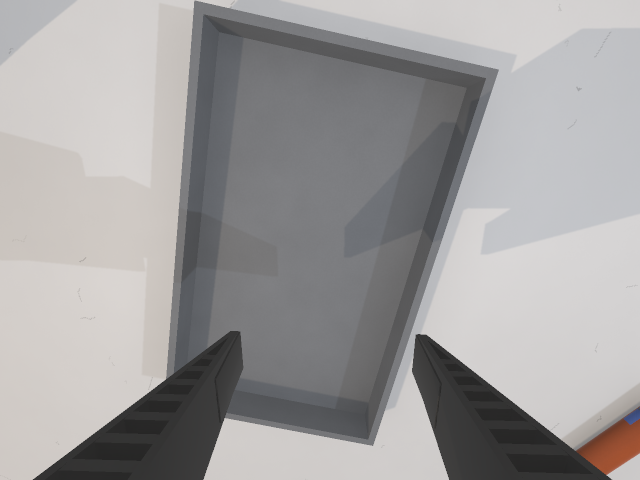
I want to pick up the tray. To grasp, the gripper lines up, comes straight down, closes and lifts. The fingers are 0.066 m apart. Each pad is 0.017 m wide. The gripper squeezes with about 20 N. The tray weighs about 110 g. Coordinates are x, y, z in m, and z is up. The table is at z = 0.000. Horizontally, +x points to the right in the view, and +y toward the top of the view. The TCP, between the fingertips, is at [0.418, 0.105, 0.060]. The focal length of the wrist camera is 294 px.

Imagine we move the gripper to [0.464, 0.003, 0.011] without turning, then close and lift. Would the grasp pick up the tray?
No.

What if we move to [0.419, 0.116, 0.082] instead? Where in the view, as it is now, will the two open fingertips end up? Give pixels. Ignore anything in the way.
[220, 366] and [440, 370]
